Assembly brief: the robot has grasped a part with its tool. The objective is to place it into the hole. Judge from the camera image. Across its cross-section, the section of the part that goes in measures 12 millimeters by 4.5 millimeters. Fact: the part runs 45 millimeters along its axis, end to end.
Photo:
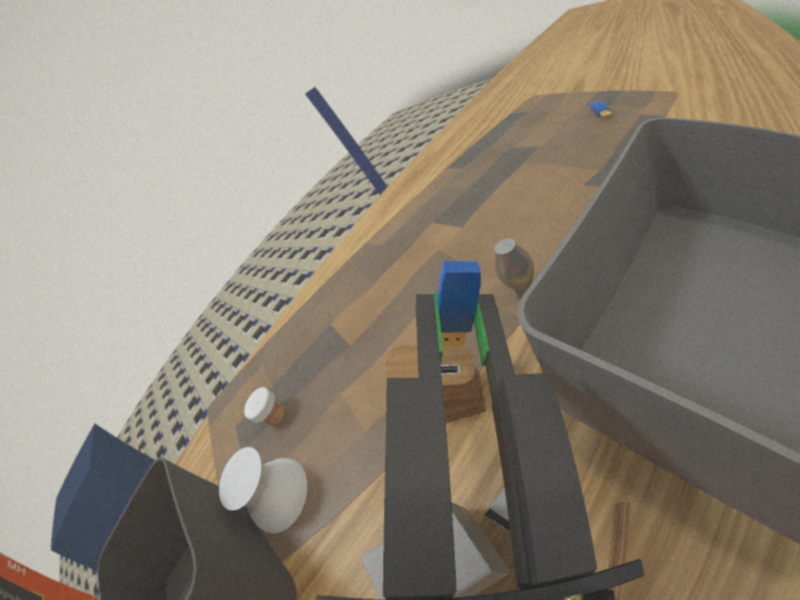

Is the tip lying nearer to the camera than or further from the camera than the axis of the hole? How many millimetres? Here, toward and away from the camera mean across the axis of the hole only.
0.7 mm further
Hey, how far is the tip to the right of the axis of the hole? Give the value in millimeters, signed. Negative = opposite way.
0.6
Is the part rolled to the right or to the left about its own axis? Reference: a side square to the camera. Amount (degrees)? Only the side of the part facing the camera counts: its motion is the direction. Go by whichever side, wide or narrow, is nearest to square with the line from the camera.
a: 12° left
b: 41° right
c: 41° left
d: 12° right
d
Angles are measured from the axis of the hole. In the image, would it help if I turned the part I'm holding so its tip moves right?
Yes
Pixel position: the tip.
(450, 343)
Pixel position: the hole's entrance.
(446, 369)
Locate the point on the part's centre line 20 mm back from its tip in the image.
(455, 313)
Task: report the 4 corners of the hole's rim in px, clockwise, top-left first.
(434, 366), (458, 365), (458, 372), (435, 373)
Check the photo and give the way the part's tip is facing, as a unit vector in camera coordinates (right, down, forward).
[0.00, 0.74, 0.67]
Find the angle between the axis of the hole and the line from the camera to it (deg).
37
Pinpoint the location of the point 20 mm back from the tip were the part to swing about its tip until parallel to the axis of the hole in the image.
(453, 313)
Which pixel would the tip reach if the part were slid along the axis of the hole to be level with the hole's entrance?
(447, 368)
